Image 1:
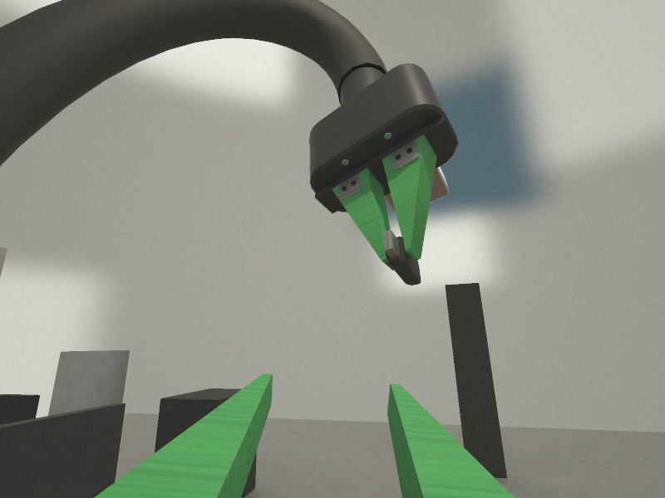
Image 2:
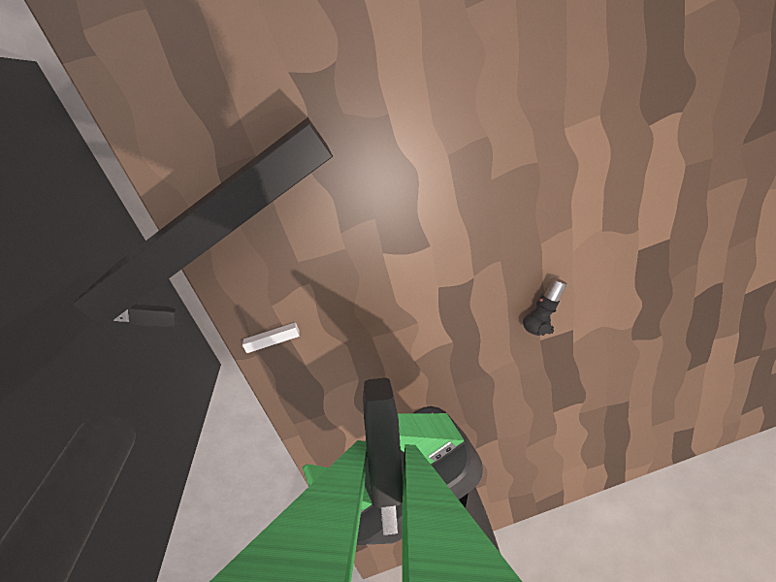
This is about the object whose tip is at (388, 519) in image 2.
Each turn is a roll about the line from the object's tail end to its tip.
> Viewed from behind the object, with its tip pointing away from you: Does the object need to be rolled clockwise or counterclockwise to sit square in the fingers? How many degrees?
7.4° clockwise
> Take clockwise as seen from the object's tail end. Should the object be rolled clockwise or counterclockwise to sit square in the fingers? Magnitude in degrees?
7.4° clockwise
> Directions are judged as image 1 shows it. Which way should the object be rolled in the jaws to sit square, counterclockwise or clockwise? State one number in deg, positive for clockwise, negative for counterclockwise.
-7.4
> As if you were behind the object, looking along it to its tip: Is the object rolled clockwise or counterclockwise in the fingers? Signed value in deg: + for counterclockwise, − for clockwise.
7.4
